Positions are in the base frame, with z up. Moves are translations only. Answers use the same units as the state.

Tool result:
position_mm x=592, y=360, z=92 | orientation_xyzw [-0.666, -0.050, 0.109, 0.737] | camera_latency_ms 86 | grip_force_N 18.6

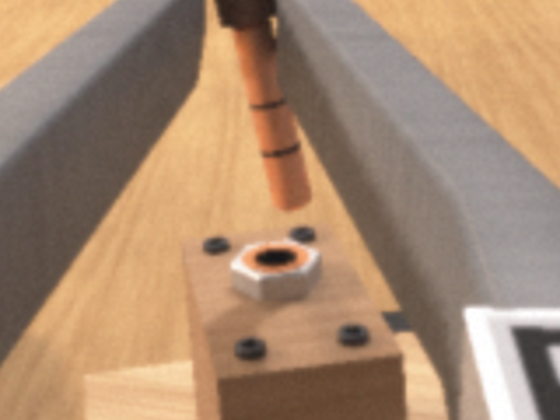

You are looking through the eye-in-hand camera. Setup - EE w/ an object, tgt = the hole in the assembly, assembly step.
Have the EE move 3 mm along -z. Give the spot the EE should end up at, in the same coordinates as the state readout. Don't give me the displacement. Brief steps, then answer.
Now at x=592, y=360, z=92
Move by x=0, y=0, z=-3
x: 592 + 0 = 592
y: 360 + 0 = 360
z: 92 - 3 = 89
Final answer: x=592, y=360, z=89
